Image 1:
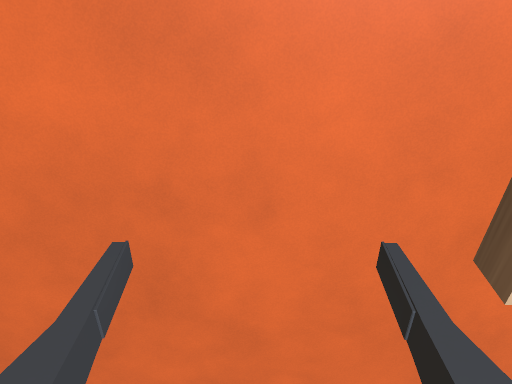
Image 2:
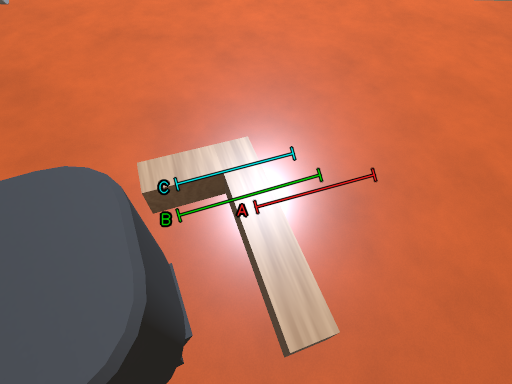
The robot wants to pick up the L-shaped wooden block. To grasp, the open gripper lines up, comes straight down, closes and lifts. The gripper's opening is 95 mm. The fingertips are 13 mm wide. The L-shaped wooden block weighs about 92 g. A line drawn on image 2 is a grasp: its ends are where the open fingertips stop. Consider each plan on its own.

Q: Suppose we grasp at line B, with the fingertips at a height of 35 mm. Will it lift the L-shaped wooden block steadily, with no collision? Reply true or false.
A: false

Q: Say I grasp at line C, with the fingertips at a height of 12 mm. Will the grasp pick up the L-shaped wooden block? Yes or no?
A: No
